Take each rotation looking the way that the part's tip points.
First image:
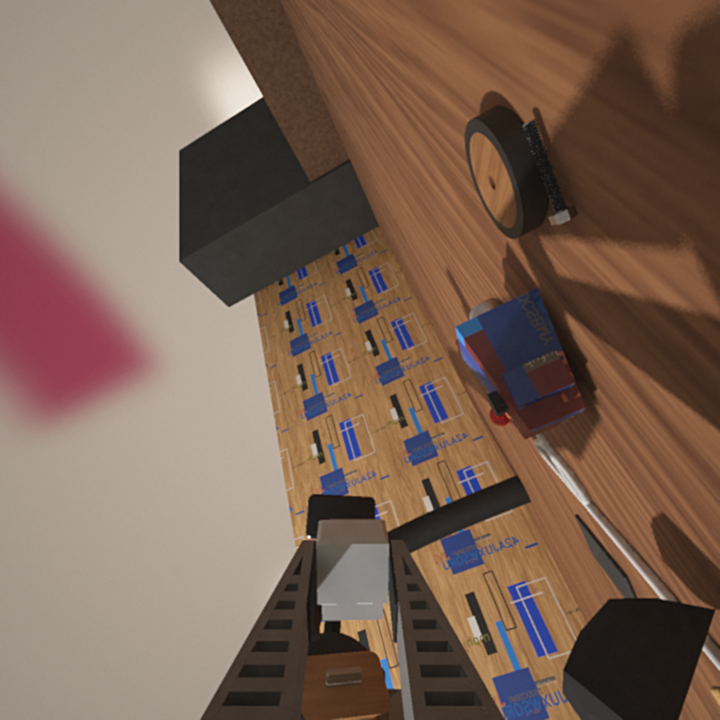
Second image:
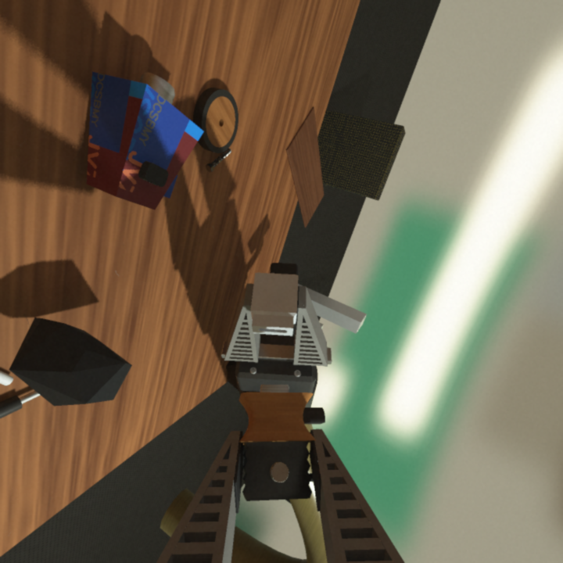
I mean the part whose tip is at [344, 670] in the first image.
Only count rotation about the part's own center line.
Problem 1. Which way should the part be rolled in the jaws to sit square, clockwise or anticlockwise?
anticlockwise
